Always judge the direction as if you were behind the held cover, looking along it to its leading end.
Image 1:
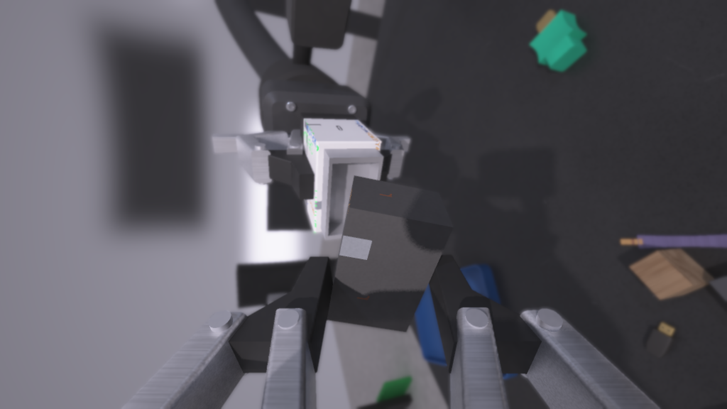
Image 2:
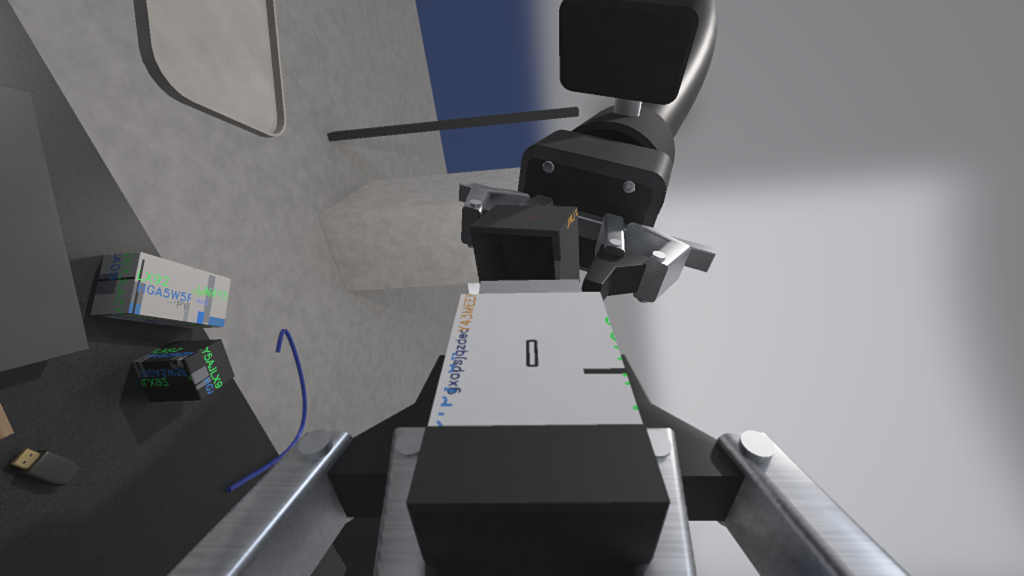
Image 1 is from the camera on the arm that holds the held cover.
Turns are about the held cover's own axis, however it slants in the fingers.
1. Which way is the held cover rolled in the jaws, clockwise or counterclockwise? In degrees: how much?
clockwise, 14°
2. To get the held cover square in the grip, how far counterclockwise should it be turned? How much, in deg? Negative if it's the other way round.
14
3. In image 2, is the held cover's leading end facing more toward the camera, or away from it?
toward
